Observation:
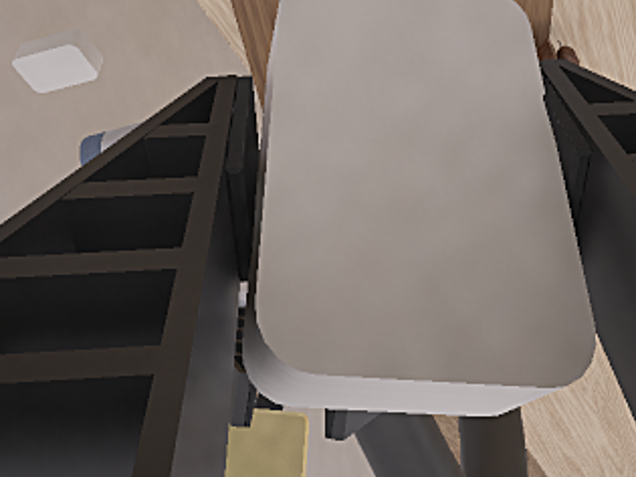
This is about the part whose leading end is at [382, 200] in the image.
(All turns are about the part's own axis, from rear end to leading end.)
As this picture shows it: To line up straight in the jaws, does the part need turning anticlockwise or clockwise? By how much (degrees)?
Anticlockwise, 4°

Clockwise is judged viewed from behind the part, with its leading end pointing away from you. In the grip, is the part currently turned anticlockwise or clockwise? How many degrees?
Clockwise, 4°

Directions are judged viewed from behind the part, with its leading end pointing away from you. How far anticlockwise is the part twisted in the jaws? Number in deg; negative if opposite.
-4

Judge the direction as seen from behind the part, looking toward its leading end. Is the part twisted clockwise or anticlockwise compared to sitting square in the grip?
Clockwise
